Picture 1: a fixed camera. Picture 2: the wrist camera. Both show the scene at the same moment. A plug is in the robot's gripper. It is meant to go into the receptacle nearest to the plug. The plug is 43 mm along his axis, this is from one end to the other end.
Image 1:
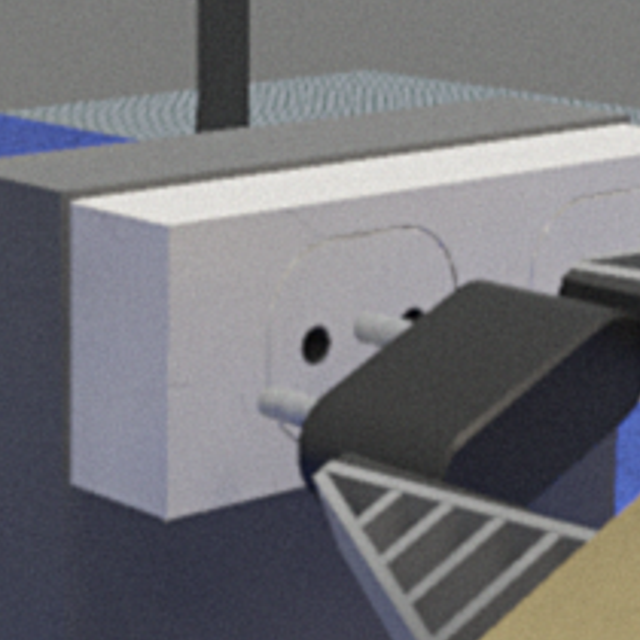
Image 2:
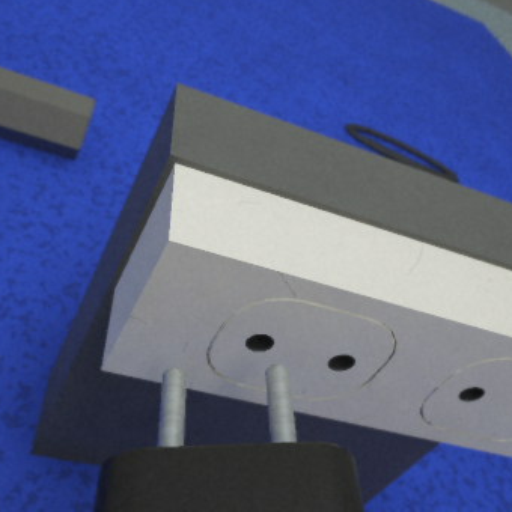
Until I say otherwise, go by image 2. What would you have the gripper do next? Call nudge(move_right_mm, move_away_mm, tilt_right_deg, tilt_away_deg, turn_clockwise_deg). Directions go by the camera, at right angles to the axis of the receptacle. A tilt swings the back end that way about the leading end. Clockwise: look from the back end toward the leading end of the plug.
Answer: nudge(15.0, 8.4, 0, 0, 24)
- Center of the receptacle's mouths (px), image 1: [365, 335]
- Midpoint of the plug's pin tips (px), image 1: [315, 362]
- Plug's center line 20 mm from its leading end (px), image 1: [418, 391]
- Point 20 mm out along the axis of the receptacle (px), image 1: [465, 361]
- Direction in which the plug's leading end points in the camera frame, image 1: [-0.66, -0.15, 0.74]
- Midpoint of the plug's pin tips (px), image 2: [225, 371]
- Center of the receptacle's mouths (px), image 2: [301, 353]
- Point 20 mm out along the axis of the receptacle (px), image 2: [315, 450]
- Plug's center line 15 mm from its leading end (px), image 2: [227, 452]
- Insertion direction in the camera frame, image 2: [-0.04, -0.60, 0.80]
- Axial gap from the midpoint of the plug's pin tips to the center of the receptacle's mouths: 8 mm
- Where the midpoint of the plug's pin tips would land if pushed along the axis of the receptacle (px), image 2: [225, 333]
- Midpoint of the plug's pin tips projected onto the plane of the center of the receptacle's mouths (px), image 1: [275, 351]
